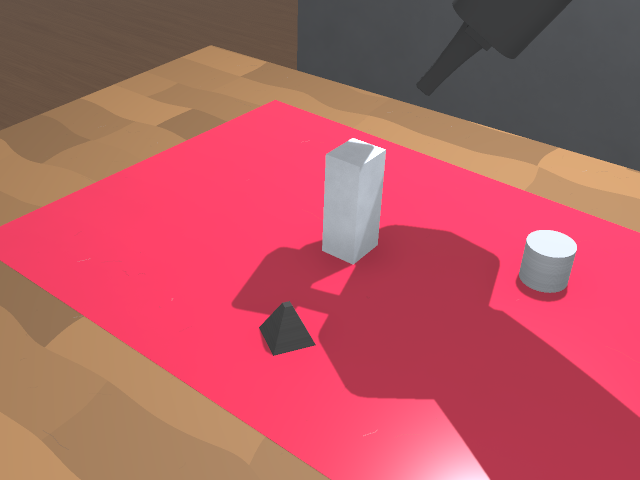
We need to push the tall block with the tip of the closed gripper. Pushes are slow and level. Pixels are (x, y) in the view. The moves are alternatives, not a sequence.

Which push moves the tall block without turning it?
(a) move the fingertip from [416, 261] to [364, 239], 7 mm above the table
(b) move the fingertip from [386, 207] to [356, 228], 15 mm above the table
(b)

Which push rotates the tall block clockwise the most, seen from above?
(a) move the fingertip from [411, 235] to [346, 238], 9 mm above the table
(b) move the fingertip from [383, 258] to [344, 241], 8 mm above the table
(b)
